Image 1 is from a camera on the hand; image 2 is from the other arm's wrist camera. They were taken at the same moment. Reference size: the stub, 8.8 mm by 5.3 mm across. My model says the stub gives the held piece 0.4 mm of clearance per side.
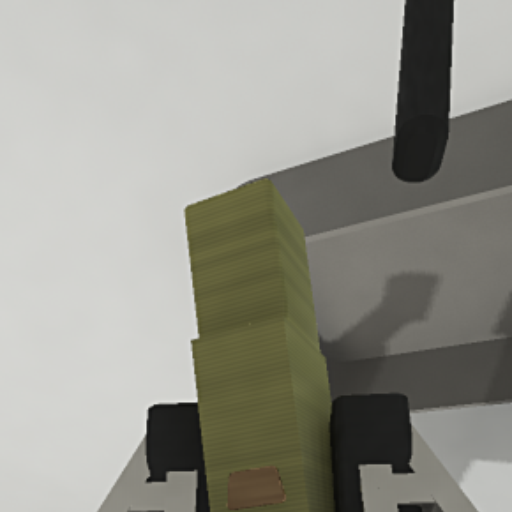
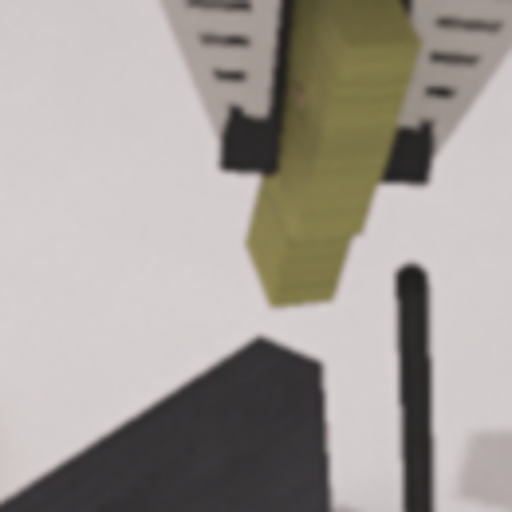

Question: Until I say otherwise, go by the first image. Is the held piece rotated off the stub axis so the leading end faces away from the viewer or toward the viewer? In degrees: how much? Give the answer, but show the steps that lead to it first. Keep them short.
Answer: If it were straight, the held piece would be seen about 46° from end-on
It's seen about 62° from end-on
Its rear end leans 62 - 46 = 16° away from the viewer, so its leading end points toward the viewer
So: 16° toward
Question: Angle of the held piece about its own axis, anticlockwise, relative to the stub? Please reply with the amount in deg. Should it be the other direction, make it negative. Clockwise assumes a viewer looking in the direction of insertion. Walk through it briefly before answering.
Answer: Across its leading end, its midline runs from (206, 231) to (288, 204)
Matched to the stub, that would run from (203, 225) to (290, 211)
So it's rolled about 18° anticlockwise
So: 18
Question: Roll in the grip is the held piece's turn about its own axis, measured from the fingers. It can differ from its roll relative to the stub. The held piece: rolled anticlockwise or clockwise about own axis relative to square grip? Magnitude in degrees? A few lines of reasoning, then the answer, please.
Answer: Across its leading end, its midline runs from (206, 231) to (288, 204)
Square in the fingers, that would run from (203, 225) to (290, 211)
So it's rolled about 18° anticlockwise
So: 18° anticlockwise
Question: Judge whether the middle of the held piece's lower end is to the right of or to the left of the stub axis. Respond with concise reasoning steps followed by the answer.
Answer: Leading end at (246, 218), stub at (419, 158)
Gap along the axis ≈ 4.5 mm
Pushed straight on, it lands at (251, 189)
Its miss has a component of 162.1 px to the left
Scale that way ≈ 8.81 px/mm
Offset = 162.1 / 8.81 = 18.4 mm
So: left
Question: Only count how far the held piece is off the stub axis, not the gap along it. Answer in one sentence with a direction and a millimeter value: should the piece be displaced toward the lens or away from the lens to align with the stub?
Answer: It should be displaced 5.9 mm toward the lens.
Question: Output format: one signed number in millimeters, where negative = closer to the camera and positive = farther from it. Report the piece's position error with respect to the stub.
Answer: 5.9
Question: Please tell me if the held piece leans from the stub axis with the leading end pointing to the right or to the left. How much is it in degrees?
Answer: 14° left
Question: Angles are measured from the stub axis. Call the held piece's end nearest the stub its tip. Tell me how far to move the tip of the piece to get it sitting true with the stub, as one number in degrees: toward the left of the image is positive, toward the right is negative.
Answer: -14°
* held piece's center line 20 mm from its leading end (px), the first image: (267, 383)
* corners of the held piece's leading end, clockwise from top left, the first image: (181, 205), (268, 175), (304, 230), (228, 254)
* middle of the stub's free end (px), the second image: (411, 272)
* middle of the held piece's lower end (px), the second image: (288, 272)
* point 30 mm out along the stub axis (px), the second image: (406, 93)
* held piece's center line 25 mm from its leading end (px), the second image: (322, 150)
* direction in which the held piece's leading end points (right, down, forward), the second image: [-0.23, 0.71, 0.66]
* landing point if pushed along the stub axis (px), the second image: (290, 298)
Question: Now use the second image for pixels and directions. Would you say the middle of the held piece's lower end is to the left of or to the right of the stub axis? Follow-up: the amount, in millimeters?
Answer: 18.5 mm left
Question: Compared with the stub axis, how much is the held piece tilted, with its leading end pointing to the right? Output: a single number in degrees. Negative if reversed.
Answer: -14
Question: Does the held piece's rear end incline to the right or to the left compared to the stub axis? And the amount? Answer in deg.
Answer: 14° right
